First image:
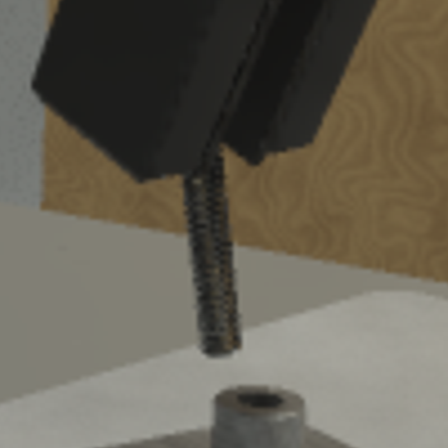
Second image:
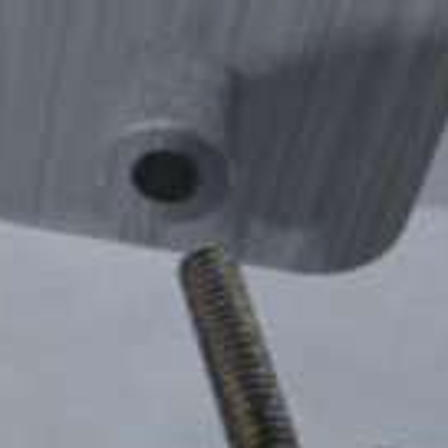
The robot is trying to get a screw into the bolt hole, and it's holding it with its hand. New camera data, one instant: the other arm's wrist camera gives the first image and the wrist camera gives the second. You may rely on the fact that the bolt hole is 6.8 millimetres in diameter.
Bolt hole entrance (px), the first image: (260, 399)
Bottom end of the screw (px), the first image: (221, 349)
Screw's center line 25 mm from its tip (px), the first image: (204, 186)
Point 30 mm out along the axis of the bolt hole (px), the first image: (277, 190)
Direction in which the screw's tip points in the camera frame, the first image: [0.14, 0.81, 0.57]
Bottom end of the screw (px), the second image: (206, 264)
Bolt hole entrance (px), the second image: (165, 177)
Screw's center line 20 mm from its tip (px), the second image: (256, 421)
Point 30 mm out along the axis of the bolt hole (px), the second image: (140, 422)
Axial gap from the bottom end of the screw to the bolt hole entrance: 7 mm
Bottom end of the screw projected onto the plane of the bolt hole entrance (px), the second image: (209, 211)
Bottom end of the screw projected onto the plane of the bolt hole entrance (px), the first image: (217, 397)
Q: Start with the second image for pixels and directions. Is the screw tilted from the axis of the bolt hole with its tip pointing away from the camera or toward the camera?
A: Away
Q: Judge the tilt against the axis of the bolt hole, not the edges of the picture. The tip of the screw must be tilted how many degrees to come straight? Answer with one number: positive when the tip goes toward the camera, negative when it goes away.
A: +3°
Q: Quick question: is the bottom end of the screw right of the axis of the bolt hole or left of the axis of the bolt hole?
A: Right
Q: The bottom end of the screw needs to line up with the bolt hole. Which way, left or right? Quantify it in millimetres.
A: Left, 5 mm
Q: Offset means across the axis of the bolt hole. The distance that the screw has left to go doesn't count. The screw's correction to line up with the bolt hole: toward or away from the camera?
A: Toward
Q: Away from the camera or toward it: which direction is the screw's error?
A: Away from the camera.
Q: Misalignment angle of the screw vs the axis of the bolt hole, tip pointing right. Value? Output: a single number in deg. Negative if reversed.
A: -15
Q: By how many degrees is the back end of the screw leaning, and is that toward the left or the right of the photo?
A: 15°, toward the right.
